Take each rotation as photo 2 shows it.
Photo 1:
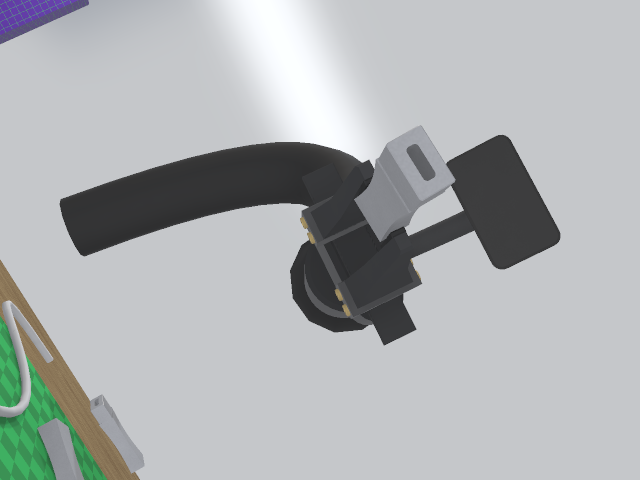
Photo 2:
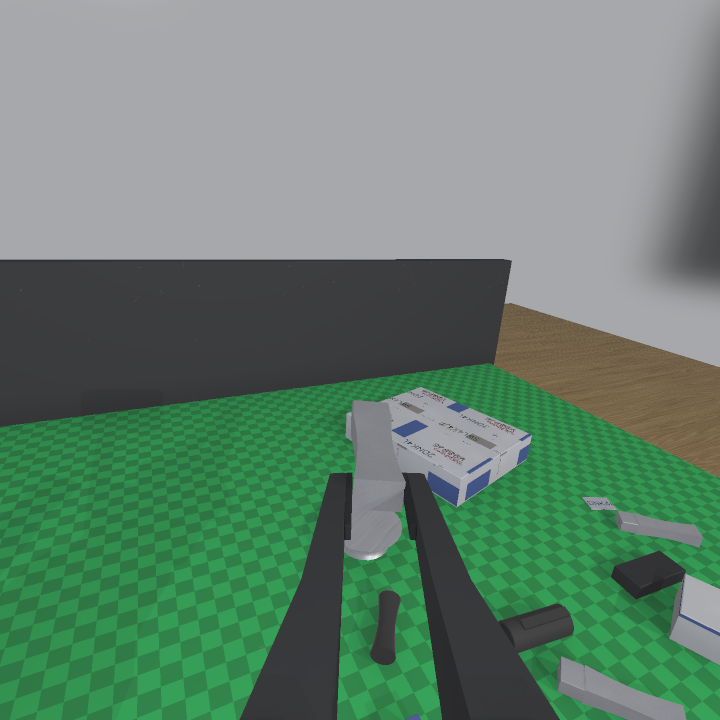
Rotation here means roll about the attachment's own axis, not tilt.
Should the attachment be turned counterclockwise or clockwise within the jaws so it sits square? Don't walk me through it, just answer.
counterclockwise
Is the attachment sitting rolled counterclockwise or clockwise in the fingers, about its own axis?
clockwise
